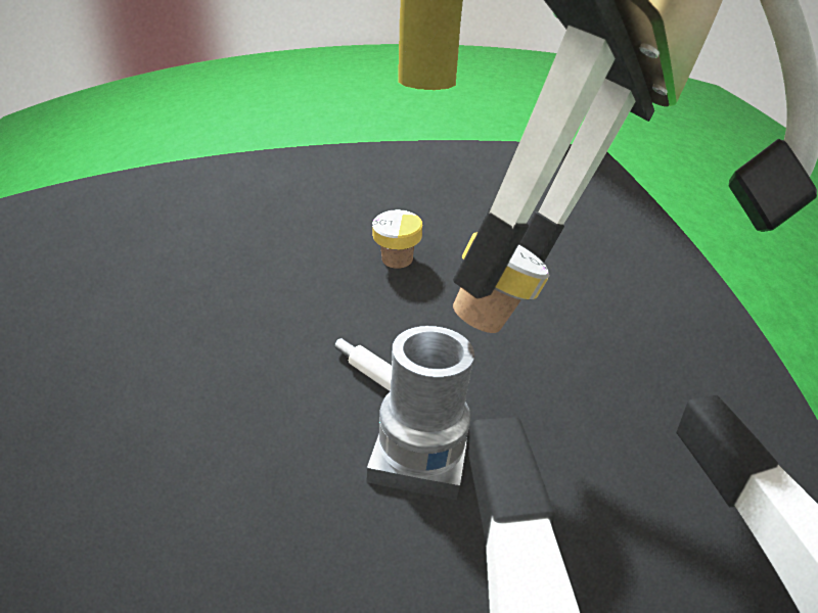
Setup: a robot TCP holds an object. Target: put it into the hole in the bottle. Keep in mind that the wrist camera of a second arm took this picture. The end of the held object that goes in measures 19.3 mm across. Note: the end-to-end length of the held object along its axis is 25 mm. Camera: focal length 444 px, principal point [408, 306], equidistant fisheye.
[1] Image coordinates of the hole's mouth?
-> [433, 349]
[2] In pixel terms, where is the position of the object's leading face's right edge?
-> [500, 327]
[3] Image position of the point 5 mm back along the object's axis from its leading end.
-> [484, 304]
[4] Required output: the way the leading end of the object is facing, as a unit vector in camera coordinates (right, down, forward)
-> [-0.39, 0.81, 0.44]
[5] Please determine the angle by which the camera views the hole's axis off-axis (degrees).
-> 53
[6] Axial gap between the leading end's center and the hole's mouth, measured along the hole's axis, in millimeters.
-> 8.0 mm
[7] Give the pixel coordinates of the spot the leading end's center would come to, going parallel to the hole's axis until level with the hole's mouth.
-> [473, 336]
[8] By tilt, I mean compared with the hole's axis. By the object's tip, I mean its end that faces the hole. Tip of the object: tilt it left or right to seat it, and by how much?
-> Right by 18°
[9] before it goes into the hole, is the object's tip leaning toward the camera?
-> yes
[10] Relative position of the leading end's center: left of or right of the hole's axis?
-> Right
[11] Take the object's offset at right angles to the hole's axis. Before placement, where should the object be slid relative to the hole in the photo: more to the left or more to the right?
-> It should be slid more to the left.
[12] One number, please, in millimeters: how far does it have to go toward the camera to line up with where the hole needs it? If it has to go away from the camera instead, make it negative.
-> +10.7 mm
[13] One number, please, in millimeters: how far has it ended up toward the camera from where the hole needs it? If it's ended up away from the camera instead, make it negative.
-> -10.7 mm
